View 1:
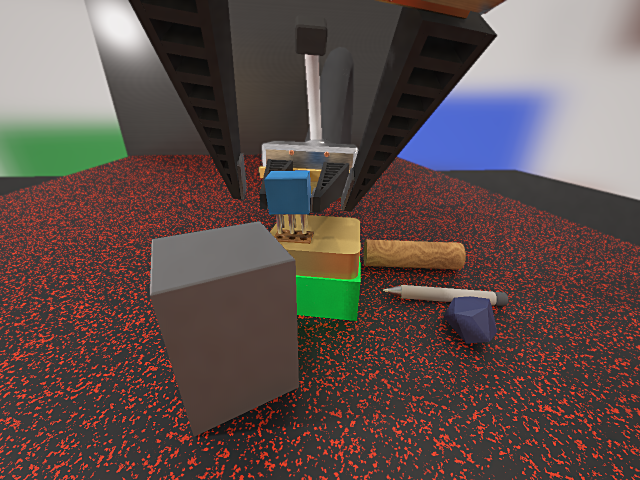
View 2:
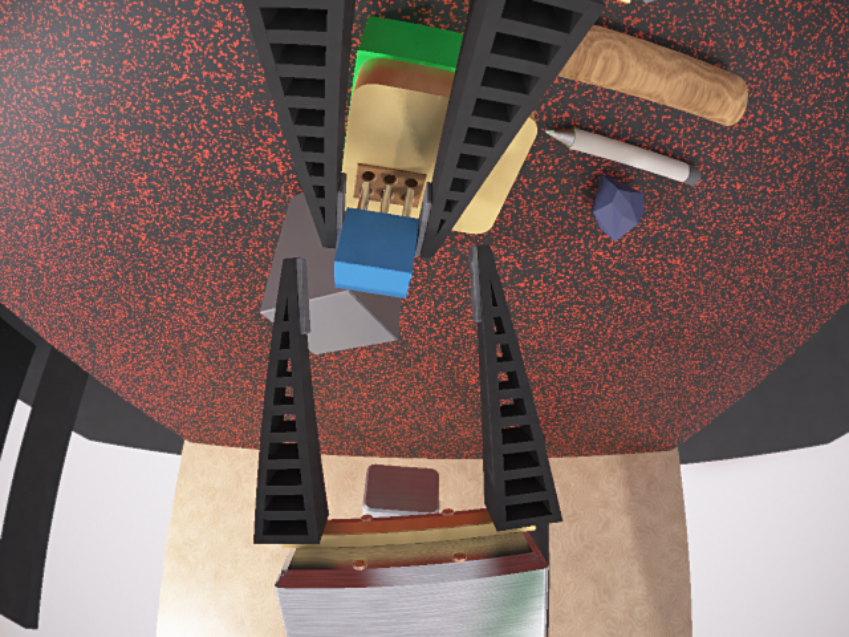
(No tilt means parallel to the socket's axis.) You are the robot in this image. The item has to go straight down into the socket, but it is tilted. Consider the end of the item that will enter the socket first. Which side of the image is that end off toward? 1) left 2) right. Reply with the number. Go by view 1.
2

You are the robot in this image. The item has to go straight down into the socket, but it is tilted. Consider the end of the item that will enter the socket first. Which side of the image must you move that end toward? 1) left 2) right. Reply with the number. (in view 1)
1

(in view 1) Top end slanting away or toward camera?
toward
